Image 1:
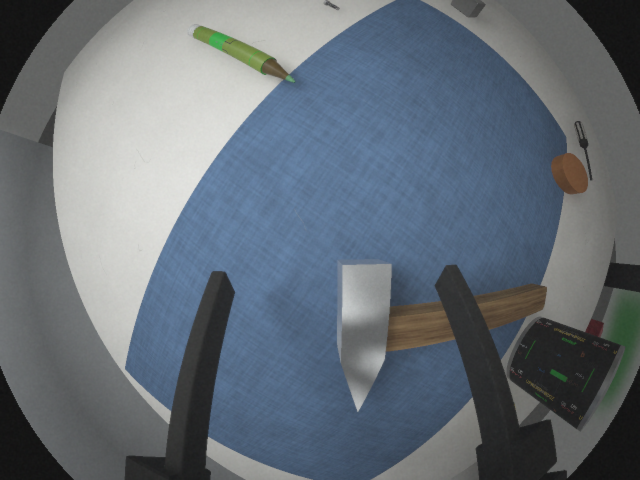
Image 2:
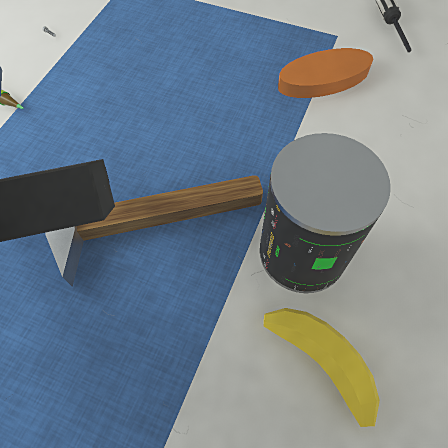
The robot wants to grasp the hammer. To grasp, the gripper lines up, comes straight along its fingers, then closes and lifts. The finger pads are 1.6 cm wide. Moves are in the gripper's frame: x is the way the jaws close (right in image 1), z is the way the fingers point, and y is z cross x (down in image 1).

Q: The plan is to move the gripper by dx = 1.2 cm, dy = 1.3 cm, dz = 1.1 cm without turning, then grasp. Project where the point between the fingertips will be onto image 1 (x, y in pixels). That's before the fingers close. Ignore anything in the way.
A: (358, 278)

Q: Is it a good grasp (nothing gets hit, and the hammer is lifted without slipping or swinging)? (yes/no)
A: yes
